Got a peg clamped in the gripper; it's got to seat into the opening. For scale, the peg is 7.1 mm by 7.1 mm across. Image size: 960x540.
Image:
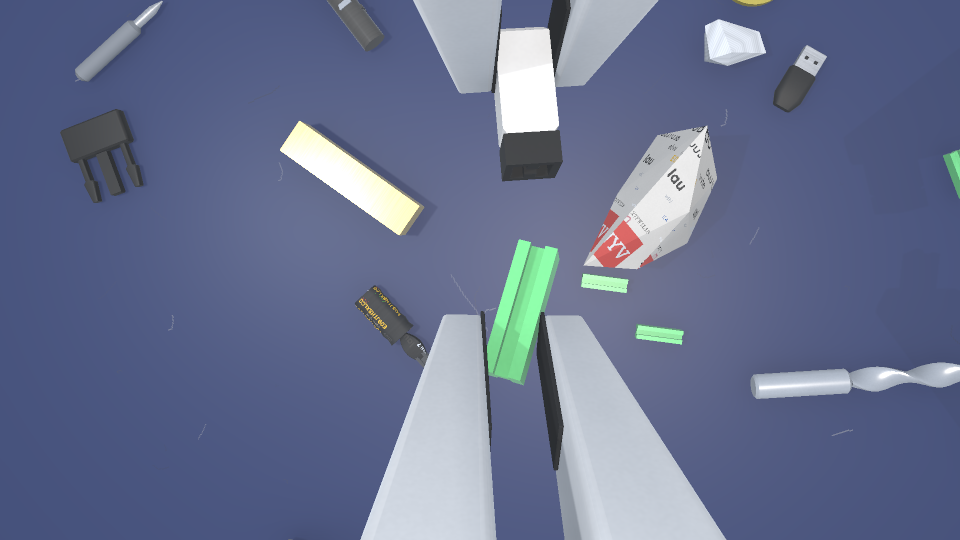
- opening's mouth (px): (531,171)
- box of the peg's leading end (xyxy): [519, 240, 559, 258]
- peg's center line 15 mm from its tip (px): (516,328)
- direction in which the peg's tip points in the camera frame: [0.29, -0.94, 0.20]
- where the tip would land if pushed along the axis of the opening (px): (531,165)
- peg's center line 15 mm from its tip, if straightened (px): (547,332)
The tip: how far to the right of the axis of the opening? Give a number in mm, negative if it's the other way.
0.1
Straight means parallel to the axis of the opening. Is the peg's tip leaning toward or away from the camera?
It's leaning away from the camera.
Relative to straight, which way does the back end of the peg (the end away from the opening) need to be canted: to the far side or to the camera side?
Far side
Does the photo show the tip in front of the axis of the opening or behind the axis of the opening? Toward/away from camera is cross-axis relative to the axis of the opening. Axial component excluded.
in front
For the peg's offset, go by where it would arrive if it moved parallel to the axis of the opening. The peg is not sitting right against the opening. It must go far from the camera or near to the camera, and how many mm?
Far from the camera, by 4.2 mm.
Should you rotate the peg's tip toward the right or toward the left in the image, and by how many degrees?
Toward the left, 21°
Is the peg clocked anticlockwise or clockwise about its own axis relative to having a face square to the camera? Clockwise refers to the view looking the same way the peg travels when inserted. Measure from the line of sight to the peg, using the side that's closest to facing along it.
anticlockwise
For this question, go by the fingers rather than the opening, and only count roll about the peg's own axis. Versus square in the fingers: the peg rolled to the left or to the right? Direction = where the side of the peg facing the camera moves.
left
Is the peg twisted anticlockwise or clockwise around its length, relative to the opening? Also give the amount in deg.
12° anticlockwise
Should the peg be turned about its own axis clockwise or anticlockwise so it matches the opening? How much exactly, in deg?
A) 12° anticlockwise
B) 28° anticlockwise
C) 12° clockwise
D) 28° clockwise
C
